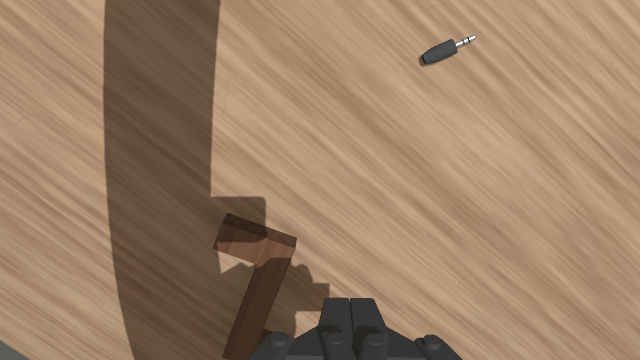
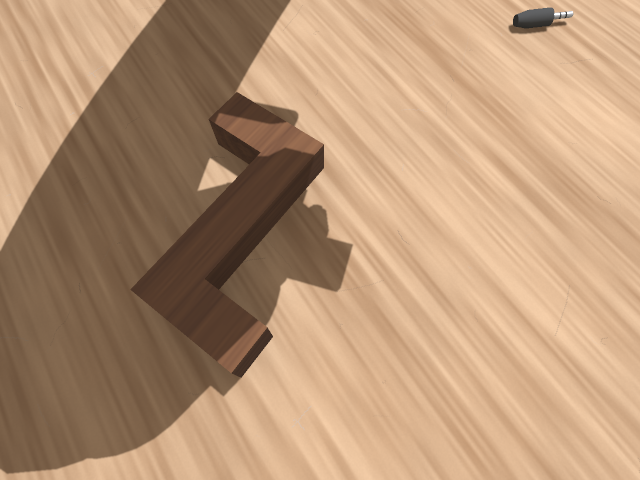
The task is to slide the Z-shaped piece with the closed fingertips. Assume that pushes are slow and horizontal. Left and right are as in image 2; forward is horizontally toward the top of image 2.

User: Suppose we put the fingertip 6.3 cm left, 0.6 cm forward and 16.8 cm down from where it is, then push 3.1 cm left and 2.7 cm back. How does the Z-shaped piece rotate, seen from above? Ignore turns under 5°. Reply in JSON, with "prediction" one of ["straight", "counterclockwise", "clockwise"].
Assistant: {"prediction": "counterclockwise"}
